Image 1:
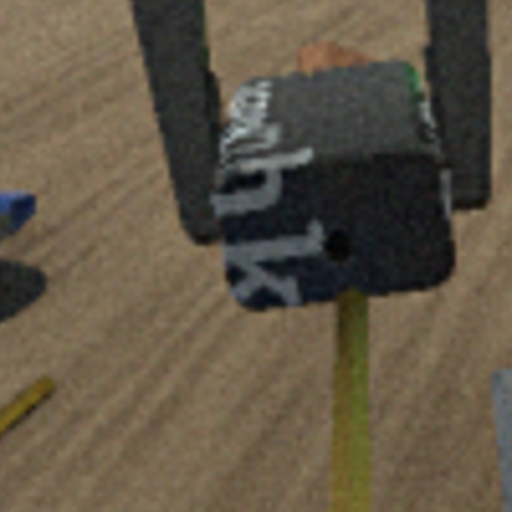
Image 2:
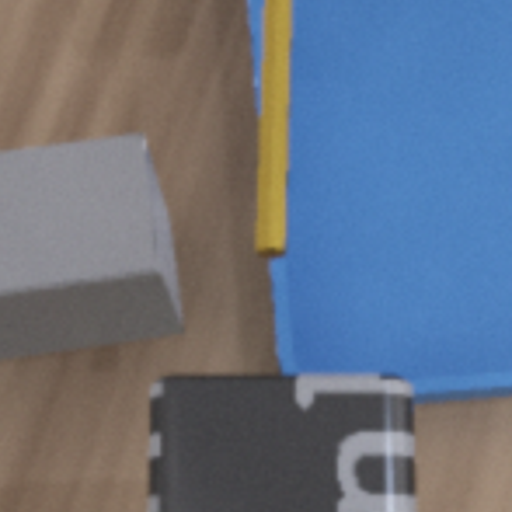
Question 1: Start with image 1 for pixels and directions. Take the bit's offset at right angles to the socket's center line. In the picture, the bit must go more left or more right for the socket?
More left
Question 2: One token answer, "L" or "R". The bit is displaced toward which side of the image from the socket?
R
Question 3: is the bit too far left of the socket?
no
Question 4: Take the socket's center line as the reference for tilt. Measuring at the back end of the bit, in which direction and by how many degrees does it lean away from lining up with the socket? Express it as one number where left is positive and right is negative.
+2°
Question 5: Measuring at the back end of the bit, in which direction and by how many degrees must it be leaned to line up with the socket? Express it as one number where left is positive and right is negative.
-2°
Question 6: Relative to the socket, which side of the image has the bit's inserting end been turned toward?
Right
